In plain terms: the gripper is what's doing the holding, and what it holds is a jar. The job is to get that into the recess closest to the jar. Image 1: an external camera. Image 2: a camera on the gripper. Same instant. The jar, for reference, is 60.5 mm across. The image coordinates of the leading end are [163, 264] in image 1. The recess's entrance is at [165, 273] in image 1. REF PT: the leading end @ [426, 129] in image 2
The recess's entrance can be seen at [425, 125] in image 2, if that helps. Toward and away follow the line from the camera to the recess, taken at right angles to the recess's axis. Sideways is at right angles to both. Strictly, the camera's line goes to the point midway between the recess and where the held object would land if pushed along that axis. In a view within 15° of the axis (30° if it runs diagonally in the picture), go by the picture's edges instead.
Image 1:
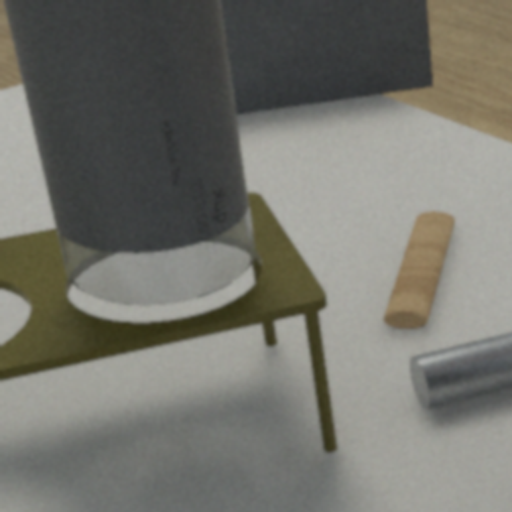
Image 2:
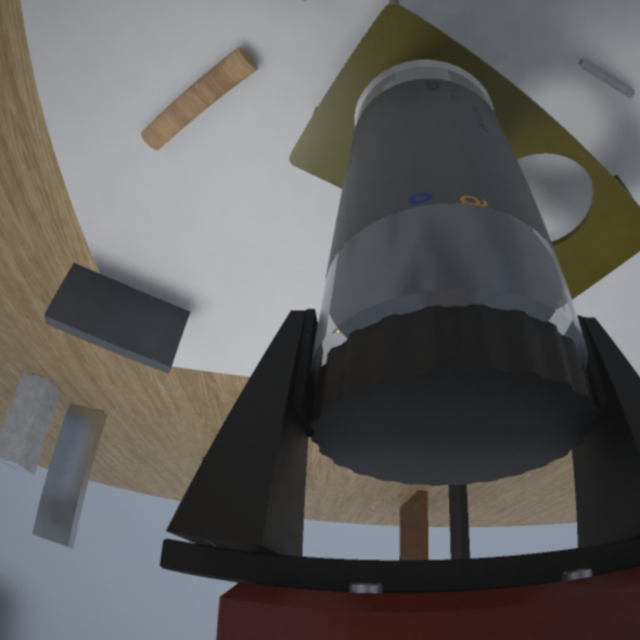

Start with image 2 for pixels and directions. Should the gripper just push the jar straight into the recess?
Yes. It's lined up and straight, so push it straight in.
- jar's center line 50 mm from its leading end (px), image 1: [136, 120]
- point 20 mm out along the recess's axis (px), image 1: [153, 219]
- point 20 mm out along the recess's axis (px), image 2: [428, 145]
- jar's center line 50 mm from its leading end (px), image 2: [433, 187]
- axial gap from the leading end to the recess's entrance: 3.7 mm
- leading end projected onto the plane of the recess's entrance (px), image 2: [425, 125]
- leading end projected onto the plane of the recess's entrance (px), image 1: [165, 274]
